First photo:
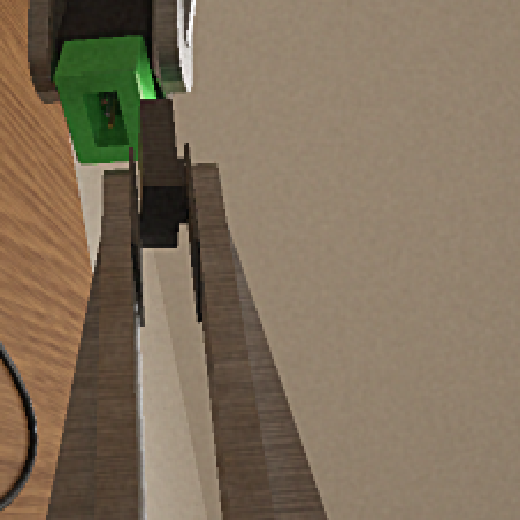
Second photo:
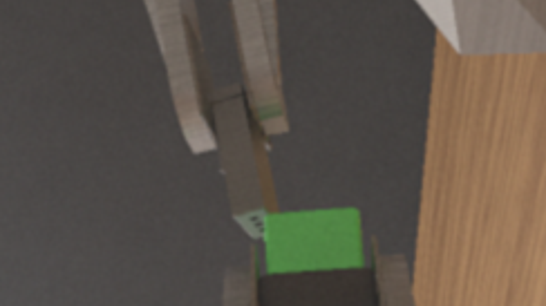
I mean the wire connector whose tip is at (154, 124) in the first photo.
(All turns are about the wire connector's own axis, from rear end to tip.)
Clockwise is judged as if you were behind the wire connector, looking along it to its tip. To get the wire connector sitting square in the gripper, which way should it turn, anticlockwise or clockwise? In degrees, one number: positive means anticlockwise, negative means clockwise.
6
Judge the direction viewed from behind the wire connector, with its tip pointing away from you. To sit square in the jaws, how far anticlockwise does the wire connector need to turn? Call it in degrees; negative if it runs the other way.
6
